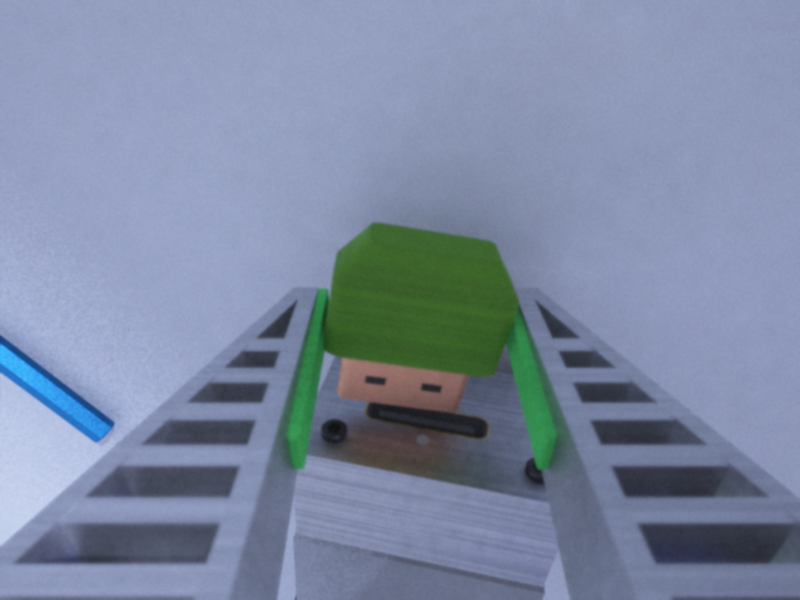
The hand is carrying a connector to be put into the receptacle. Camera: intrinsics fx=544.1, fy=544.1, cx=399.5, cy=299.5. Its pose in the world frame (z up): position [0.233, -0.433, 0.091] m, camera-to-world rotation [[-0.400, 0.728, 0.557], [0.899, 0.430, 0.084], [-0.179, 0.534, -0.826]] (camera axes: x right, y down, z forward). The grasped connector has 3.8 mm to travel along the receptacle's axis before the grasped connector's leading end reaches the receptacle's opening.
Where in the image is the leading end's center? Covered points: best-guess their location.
[398, 397]
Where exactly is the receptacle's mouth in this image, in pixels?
[426, 418]
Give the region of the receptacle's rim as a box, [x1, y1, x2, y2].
[366, 400, 487, 438]
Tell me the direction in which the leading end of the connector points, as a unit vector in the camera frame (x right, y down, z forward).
[-0.18, 0.84, 0.52]
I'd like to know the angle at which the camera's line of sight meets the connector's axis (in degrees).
49
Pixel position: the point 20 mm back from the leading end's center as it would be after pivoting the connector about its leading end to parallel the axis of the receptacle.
[407, 303]
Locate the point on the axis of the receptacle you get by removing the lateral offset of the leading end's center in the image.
[429, 403]
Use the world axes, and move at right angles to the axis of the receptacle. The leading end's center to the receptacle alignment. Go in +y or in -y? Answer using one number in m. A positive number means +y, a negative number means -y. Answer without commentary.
0.0052
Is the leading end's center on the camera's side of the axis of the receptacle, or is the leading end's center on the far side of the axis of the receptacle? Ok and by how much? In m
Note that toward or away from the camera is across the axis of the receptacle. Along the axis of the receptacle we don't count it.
0.0004 m to the far side
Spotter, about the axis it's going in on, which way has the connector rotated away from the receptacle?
Counterclockwise
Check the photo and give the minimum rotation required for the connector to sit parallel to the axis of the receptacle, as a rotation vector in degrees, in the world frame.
[-1, 3, 6]
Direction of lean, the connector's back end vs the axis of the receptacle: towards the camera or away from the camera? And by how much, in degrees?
2° away
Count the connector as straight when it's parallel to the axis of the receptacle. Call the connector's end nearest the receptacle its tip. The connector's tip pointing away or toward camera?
toward
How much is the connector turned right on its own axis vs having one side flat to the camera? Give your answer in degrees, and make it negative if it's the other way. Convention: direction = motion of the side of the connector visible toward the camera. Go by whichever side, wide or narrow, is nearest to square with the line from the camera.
9
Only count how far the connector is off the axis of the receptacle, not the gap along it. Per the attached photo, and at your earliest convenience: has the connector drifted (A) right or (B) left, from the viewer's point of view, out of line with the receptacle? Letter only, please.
B
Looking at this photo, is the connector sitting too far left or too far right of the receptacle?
It's sitting too far left.
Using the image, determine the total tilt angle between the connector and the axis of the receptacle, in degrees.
6
